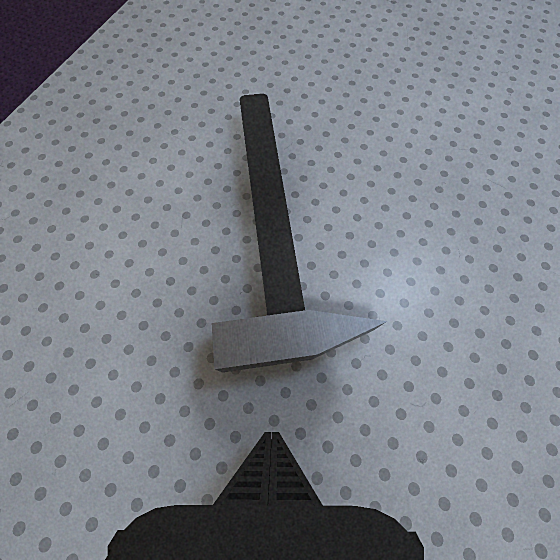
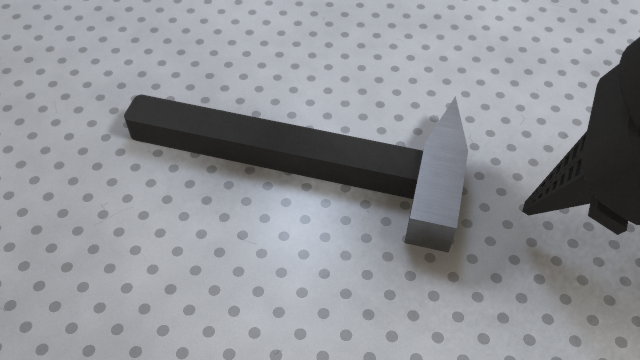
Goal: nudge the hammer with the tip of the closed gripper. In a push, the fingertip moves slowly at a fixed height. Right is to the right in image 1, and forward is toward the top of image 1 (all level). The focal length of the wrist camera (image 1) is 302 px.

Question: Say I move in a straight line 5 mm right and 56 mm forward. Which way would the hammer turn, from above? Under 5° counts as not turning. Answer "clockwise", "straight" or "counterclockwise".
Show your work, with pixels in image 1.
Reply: The push goes from (271, 436) to (282, 325).
In image 1, it goes mostly up.
The center of mass is at (281, 320).
The push's line passes through the center of mass.
Pushing up, through the center of mass, slides it with almost no turn.
Answer: straight
